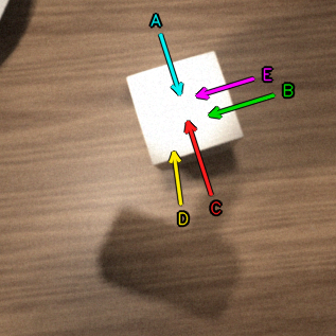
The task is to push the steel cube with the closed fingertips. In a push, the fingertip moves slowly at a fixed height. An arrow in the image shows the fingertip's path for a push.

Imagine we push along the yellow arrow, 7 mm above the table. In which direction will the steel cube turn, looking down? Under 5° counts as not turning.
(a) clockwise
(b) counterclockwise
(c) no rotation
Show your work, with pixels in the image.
The push goes from (180, 203) to (173, 152).
In the image, it goes mostly up.
The center of mass is at (185, 116). Projected to the push's height, it's at (186, 122).
The push's line passes left of the center of mass.
Pushing up, left of the center of mass, turns it clockwise.
Answer: a
